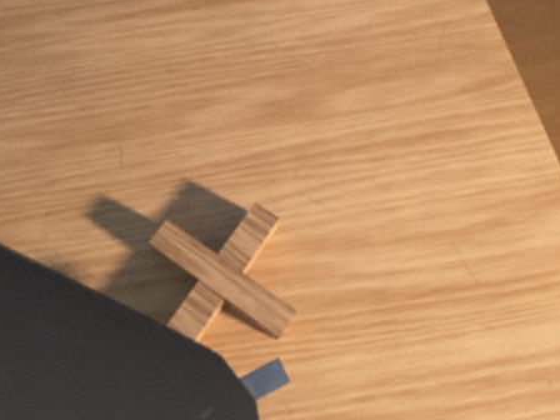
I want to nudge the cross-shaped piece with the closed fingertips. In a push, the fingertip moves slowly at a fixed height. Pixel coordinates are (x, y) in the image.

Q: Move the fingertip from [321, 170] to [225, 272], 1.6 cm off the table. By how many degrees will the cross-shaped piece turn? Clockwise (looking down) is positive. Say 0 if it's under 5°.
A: 0
